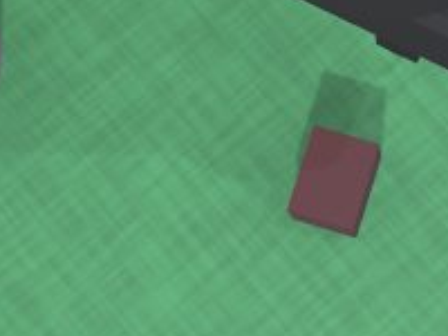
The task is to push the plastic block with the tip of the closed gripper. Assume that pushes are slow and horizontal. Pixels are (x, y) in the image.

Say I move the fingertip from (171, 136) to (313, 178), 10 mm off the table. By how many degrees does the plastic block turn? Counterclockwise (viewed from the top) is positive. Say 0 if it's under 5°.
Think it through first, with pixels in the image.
In the image, it goes mostly right.
The center of mass is at (335, 182).
The push's line passes through the center of mass.
Pushing right, through the center of mass, slides it with almost no turn.
Answer: 0
